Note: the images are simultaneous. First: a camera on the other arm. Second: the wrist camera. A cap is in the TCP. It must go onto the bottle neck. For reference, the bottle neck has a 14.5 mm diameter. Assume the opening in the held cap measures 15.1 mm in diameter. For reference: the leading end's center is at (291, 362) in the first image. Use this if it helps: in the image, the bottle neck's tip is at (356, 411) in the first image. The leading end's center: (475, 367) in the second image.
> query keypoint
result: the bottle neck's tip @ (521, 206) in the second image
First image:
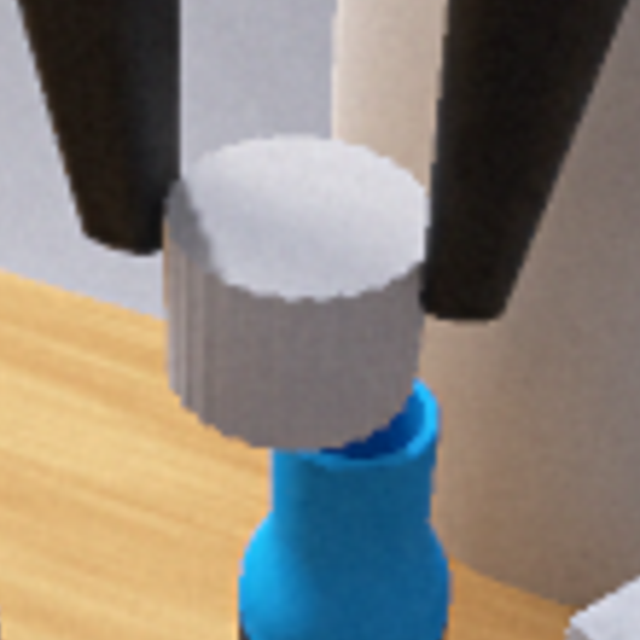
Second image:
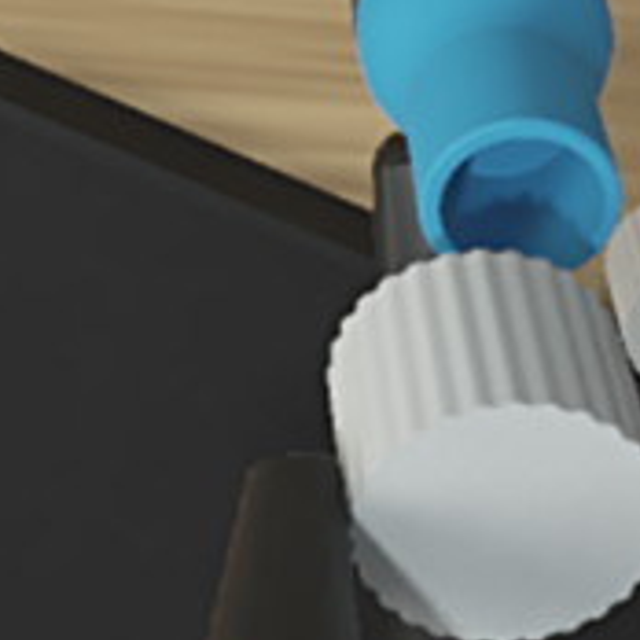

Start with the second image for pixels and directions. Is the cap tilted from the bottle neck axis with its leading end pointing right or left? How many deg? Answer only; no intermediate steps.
1 degree left

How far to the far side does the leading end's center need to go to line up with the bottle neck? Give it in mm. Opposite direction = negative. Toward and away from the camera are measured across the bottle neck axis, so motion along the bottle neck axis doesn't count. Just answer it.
-6
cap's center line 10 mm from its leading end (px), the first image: (297, 264)
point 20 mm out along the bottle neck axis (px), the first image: (369, 222)
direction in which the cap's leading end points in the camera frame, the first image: [-0.09, 0.72, 0.69]
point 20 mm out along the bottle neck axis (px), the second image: (562, 393)
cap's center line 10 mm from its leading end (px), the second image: (496, 471)
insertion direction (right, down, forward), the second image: [0.02, -0.43, 0.90]
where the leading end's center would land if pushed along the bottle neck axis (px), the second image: (460, 280)
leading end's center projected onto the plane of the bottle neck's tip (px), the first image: (288, 449)

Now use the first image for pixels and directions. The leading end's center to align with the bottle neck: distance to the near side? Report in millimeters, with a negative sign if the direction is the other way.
-5

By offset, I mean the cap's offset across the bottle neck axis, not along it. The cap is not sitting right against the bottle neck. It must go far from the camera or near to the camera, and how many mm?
Far from the camera, by 5 mm.

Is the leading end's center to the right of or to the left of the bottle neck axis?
left

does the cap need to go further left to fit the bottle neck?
no
